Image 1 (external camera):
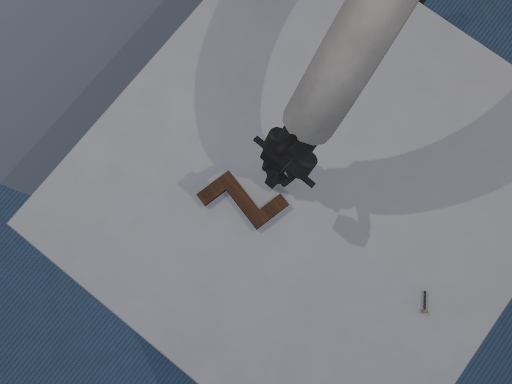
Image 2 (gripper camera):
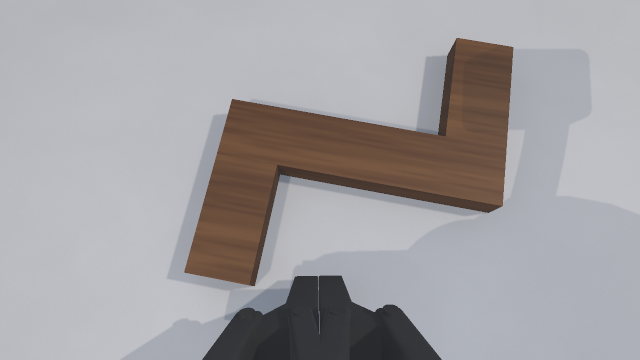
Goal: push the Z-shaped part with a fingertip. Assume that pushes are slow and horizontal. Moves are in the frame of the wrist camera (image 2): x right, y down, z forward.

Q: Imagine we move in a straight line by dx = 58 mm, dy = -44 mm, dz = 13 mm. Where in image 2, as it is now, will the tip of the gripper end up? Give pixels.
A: (468, 172)

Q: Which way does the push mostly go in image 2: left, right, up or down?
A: right

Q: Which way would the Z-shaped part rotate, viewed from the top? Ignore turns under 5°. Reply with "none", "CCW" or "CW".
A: CCW
